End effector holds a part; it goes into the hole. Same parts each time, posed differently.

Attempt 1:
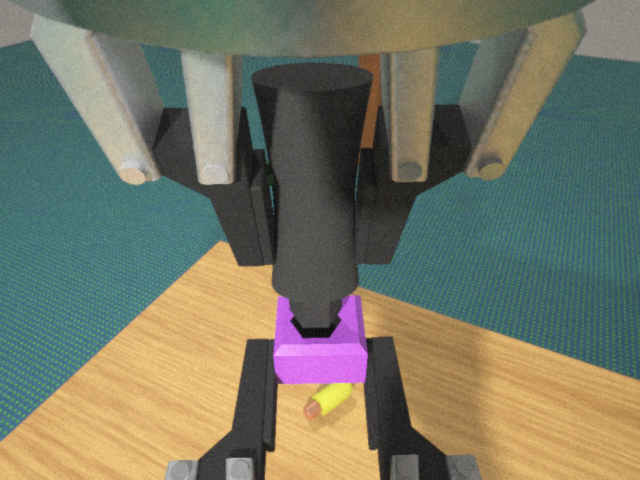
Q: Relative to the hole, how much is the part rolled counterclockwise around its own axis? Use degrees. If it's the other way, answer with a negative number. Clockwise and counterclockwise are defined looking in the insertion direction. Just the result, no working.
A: 0
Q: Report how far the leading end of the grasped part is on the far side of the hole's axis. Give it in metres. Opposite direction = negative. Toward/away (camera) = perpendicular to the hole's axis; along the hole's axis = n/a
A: 0.0000
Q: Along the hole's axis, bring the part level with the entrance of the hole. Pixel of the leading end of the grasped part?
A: (315,320)
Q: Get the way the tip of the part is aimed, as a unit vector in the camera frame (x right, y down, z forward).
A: [0.00, 0.78, 0.63]

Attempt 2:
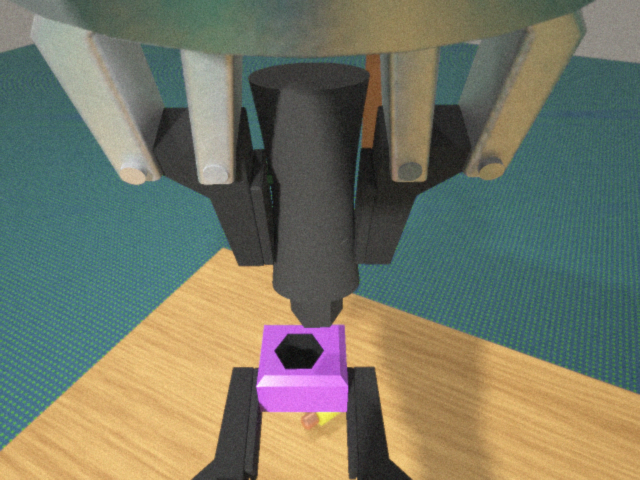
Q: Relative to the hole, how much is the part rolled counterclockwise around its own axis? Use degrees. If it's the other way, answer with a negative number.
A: 1
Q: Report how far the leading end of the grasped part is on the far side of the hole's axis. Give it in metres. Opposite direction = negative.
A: 0.0030
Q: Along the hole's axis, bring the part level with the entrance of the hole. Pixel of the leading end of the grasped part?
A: (317,341)
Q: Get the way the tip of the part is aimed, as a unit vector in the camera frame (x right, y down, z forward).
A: [0.02, 0.78, 0.62]

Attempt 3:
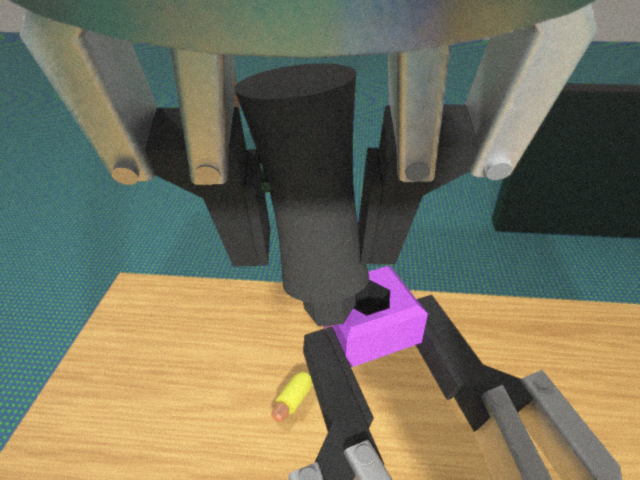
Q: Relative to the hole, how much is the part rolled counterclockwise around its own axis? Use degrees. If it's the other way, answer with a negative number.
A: -21
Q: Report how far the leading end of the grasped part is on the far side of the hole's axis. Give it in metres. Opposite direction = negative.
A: -0.0067
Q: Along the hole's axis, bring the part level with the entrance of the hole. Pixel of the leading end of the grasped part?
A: (330,310)
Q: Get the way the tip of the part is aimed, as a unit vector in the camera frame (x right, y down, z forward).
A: [0.12, 0.75, 0.65]

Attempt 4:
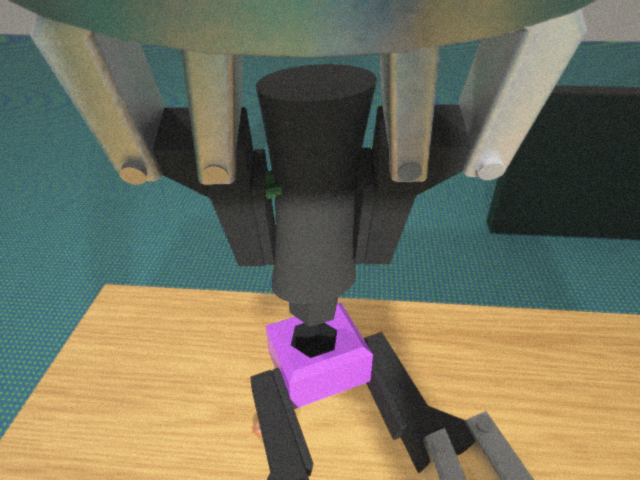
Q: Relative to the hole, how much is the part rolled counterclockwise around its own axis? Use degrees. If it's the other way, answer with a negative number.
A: -2
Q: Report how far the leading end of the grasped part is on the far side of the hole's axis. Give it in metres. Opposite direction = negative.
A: 0.0027
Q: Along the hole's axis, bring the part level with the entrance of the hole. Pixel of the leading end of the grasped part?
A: (314,330)
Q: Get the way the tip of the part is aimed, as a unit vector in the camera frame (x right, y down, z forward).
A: [-0.02, 0.74, 0.67]

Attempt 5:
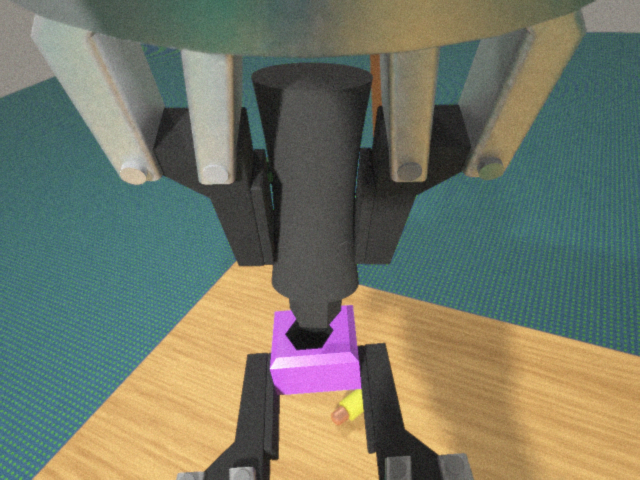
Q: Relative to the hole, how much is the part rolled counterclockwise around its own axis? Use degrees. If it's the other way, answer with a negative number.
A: -5
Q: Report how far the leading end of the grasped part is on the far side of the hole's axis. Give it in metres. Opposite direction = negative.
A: -0.0028
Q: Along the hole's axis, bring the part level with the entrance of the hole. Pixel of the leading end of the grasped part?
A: (319,337)
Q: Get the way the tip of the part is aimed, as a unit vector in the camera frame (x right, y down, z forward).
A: [0.00, 0.78, 0.63]

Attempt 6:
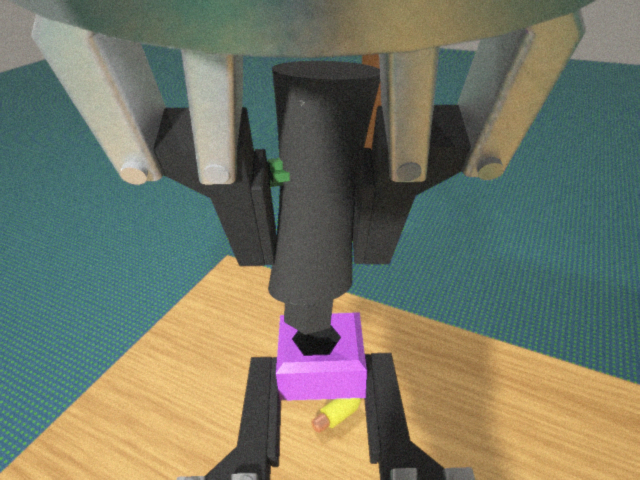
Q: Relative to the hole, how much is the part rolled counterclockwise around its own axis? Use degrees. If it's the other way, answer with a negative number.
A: 23
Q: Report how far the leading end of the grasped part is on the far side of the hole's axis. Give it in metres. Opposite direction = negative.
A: -0.0027
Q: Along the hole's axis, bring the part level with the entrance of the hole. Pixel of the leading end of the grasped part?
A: (310,345)
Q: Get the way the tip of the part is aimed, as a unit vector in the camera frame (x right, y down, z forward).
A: [-0.08, 0.84, 0.54]

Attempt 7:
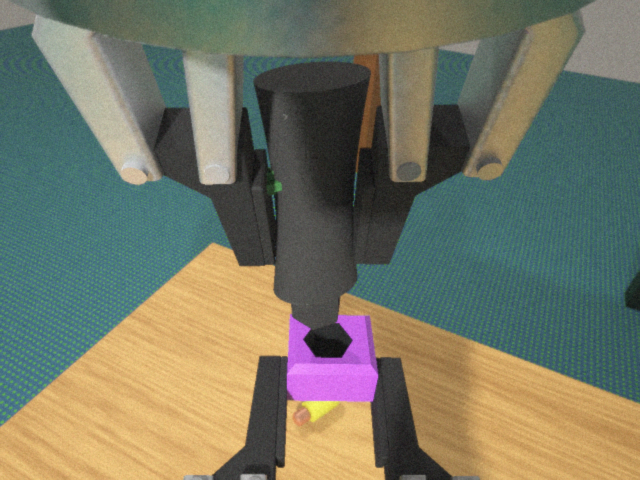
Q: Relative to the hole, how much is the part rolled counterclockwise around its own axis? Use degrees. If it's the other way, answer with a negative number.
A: 21
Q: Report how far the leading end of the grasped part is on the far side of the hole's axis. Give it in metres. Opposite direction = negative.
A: 0.0007
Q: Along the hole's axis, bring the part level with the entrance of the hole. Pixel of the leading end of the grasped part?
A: (314,336)
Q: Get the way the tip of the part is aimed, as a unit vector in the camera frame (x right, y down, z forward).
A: [0.00, 0.78, 0.63]
